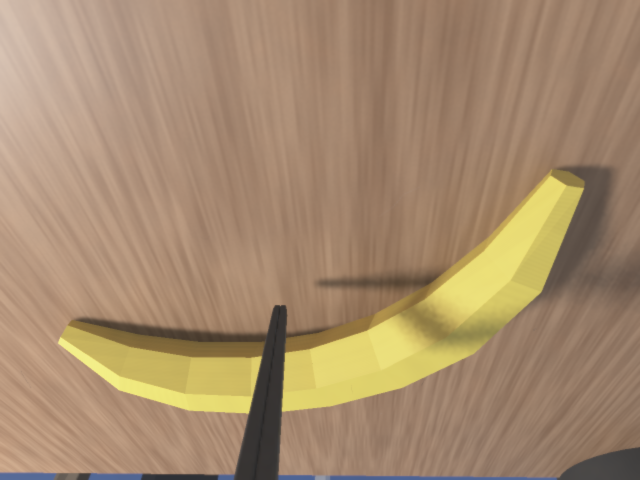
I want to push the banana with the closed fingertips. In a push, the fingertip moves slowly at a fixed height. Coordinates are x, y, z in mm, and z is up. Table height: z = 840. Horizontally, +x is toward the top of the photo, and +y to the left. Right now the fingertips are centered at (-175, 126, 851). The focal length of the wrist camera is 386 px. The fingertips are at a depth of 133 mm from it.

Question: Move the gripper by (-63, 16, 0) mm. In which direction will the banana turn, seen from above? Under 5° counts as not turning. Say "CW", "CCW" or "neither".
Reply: CCW
